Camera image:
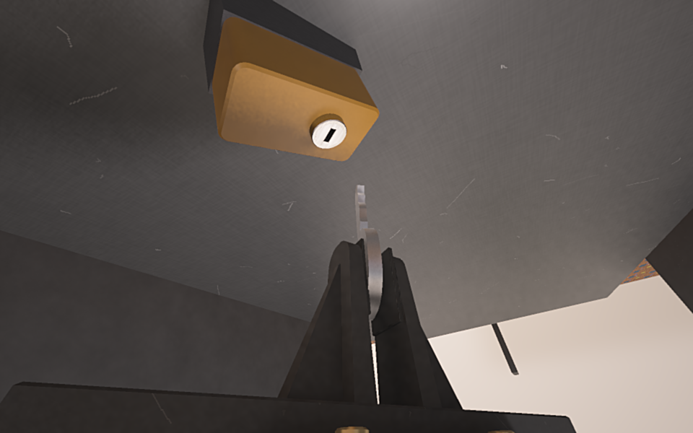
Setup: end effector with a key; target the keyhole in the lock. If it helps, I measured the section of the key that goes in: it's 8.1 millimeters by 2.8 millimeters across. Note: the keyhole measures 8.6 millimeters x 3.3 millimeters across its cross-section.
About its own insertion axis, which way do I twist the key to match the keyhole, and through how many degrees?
Clockwise, through 23 degrees.

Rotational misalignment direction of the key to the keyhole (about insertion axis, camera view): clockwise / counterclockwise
counterclockwise

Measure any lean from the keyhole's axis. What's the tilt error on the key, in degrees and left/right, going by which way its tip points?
12° right

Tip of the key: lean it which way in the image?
Left

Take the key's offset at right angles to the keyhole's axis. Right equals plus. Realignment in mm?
-3.3 mm

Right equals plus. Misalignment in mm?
3.3 mm

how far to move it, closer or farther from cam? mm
farther, 2.6 mm

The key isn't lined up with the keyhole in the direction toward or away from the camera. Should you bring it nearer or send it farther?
Farther

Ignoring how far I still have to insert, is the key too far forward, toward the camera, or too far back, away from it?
It's too far forward.

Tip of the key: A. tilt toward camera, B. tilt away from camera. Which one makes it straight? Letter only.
A

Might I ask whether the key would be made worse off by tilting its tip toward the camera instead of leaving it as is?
No

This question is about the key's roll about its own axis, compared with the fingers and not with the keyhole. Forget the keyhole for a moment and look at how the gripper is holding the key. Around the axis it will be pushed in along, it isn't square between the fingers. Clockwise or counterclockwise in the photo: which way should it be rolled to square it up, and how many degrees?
clockwise, 23 degrees

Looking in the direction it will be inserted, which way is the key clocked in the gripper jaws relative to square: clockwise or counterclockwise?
Counterclockwise
